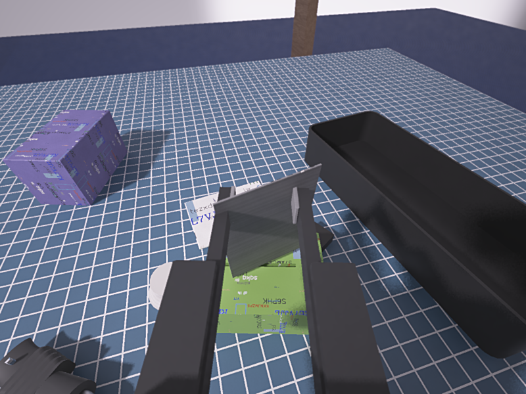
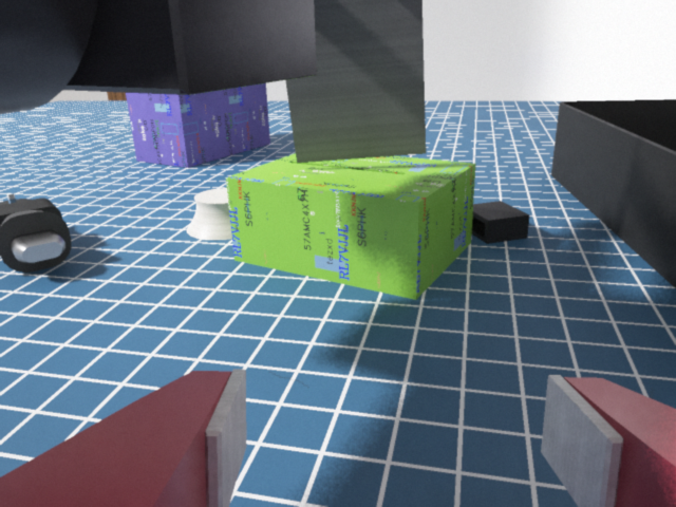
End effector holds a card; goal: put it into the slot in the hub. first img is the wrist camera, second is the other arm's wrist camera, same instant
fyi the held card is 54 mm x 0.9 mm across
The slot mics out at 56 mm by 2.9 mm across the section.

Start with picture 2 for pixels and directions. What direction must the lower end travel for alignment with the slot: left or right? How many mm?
7.0 mm left

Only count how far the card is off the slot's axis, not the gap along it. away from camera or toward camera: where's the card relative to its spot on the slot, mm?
toward camera, 3.8 mm

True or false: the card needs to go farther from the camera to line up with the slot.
True

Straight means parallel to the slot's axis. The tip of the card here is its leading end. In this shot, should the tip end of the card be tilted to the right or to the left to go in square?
It should be tilted to the left.

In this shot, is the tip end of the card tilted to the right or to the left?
It's tilted to the right.

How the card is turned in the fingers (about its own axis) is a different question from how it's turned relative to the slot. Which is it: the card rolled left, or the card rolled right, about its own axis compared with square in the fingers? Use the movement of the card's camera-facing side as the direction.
right

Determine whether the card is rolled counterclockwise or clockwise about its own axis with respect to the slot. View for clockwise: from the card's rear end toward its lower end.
counterclockwise

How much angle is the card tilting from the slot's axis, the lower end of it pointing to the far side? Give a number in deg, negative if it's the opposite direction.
6

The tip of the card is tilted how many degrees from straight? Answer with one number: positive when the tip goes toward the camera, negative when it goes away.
-6°
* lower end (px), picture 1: (268, 261)
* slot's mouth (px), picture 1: (256, 264)
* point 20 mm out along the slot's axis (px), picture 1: (256, 249)
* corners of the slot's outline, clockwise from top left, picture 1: (218, 262), (295, 263), (295, 267), (218, 266)
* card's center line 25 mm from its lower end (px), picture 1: (268, 245)
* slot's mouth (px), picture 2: (344, 167)
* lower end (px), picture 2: (360, 158)
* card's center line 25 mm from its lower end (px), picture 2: (355, 97)
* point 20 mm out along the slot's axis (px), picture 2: (343, 120)
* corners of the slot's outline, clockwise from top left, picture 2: (288, 162), (291, 161), (406, 173), (403, 174)
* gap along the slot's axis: 4.6 mm
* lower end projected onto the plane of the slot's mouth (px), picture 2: (360, 169)
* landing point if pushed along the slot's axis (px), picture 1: (267, 264)

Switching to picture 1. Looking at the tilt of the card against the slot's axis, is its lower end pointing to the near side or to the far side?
far side

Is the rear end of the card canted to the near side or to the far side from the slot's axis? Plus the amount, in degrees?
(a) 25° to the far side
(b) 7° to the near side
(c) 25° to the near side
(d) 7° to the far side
b
